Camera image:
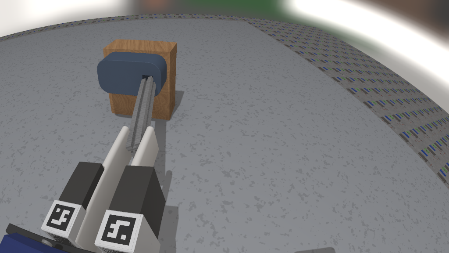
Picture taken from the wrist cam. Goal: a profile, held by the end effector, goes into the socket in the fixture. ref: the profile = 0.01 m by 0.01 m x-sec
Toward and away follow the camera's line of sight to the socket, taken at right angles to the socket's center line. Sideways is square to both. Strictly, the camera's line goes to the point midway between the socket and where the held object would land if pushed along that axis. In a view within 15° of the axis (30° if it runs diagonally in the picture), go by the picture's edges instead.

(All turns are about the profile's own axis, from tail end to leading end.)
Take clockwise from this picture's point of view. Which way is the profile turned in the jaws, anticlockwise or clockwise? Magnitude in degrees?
Anticlockwise, 13°
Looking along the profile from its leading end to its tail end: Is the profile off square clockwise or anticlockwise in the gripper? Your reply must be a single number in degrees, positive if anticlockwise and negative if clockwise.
-13
